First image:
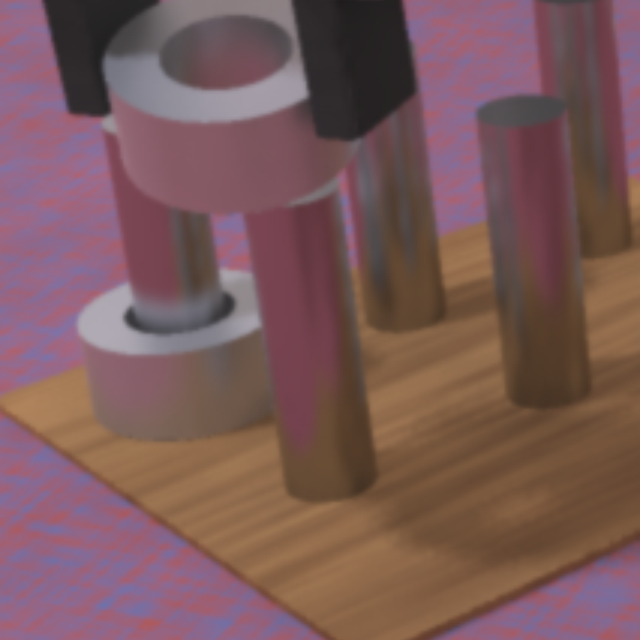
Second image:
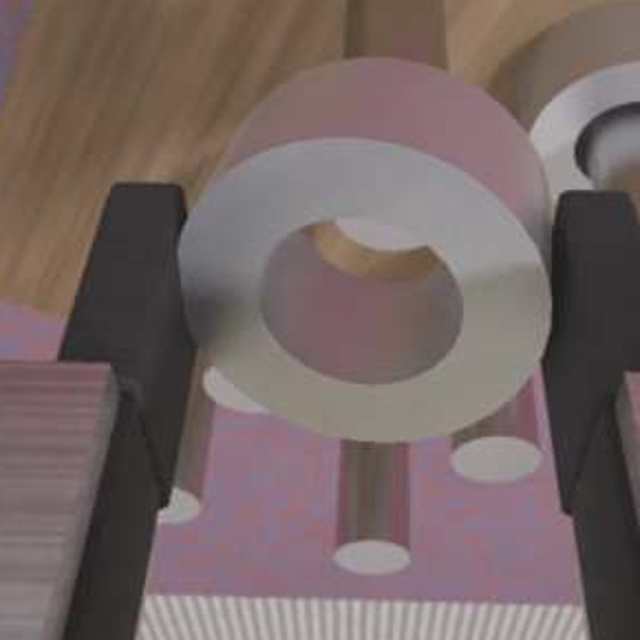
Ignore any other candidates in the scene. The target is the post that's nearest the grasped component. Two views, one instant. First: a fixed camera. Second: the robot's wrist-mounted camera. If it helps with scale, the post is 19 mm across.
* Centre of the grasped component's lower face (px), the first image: (242, 143)
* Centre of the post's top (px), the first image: (289, 187)
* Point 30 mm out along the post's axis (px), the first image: (269, 41)
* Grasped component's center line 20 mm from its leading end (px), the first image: (226, 55)
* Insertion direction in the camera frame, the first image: [0.03, 0.90, 0.43]
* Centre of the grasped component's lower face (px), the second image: (384, 210)
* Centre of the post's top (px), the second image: (393, 209)
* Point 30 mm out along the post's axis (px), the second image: (392, 370)
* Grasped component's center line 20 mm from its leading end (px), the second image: (360, 302)
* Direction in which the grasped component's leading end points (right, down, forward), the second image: [0.15, -0.56, 0.82]
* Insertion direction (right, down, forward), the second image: [0.02, -0.74, 0.67]
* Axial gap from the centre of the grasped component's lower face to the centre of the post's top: 15 mm
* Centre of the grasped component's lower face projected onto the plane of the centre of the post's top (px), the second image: (386, 133)
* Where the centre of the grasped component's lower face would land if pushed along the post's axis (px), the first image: (253, 218)
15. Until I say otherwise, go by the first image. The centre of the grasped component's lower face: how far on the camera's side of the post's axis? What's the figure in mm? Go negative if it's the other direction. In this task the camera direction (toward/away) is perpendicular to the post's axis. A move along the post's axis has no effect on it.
14
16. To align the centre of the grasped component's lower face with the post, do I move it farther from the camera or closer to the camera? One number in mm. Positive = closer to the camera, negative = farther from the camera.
-14
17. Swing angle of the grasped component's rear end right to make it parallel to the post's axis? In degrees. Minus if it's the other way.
1
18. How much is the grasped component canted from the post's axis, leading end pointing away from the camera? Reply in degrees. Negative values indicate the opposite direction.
15
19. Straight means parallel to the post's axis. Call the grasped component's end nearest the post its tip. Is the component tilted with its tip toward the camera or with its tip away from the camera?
It's tilted 15° with its tip away from the camera.
